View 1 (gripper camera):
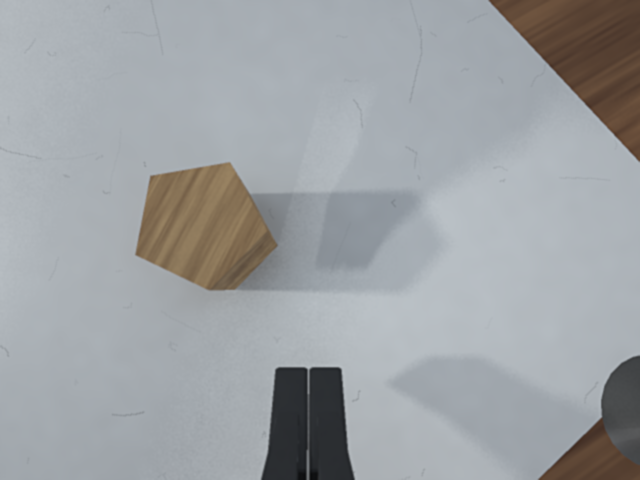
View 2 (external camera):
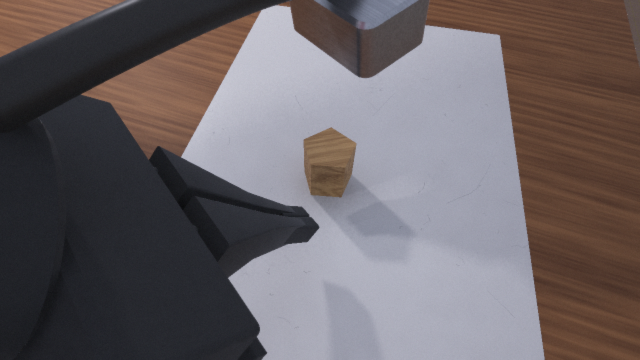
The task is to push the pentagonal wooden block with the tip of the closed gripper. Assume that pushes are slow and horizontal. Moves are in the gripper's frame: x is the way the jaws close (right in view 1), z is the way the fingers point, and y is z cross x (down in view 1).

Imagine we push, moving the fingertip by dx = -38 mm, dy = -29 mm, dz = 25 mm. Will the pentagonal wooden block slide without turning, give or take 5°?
No
